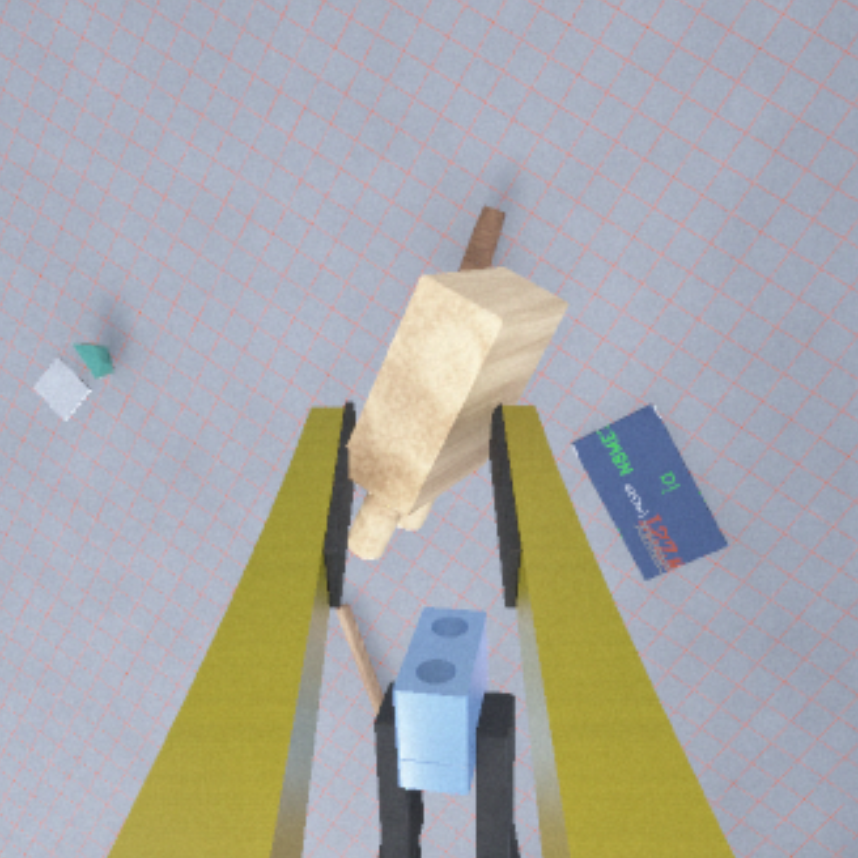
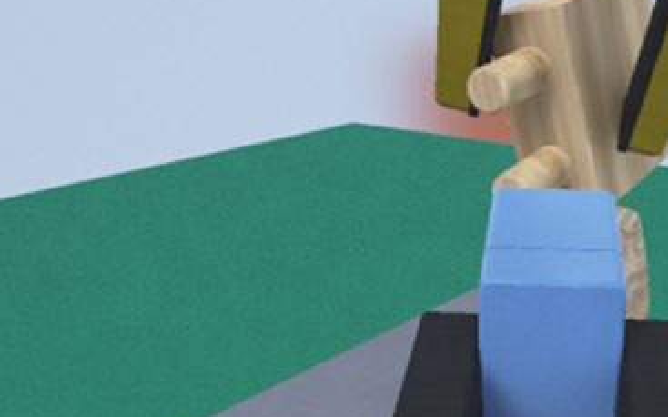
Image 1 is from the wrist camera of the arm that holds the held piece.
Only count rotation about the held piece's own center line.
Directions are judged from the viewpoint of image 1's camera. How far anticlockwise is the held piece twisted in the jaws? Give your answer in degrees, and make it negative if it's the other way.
-28
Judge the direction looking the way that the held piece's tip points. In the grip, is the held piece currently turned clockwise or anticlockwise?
Clockwise
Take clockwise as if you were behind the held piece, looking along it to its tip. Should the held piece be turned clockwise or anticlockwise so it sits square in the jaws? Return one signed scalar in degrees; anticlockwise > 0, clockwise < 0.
28
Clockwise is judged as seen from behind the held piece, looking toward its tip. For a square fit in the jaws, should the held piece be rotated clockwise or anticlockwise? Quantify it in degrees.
Anticlockwise, 28 deg
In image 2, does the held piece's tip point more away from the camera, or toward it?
Toward
